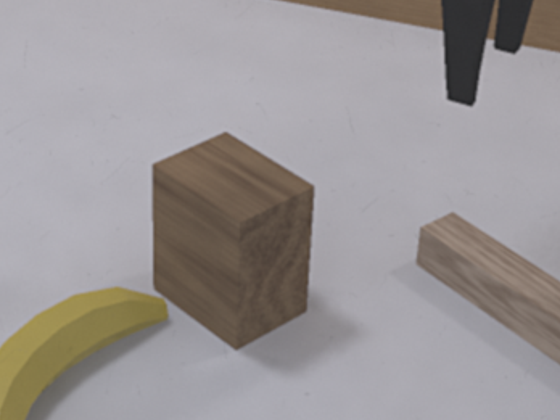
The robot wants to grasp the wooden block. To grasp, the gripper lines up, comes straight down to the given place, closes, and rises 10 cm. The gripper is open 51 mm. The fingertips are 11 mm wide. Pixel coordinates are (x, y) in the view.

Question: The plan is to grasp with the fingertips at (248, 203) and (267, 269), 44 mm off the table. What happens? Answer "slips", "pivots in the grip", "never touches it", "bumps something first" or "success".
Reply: bumps something first
